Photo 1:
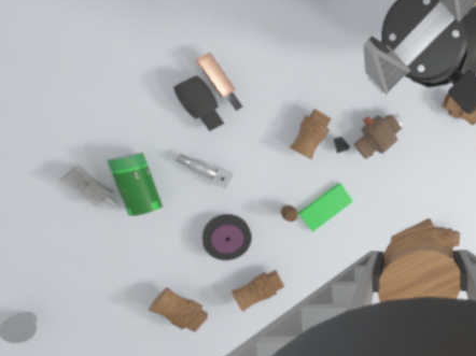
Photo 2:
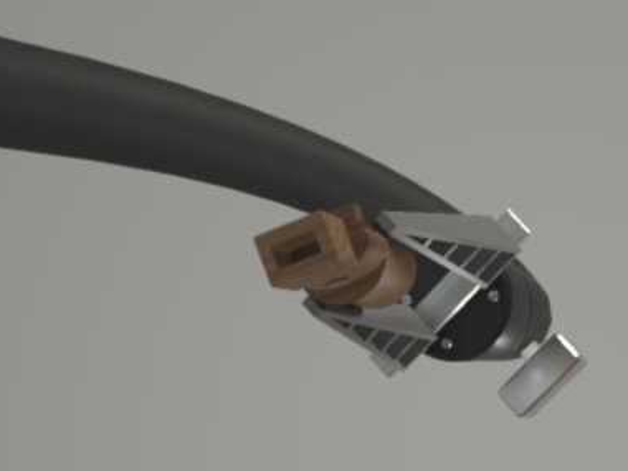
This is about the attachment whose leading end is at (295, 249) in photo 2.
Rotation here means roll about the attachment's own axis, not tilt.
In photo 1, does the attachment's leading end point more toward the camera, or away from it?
away

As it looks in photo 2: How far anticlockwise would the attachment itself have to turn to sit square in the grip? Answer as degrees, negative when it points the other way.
26

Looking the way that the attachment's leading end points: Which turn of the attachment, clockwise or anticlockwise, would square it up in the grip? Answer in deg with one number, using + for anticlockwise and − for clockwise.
-26
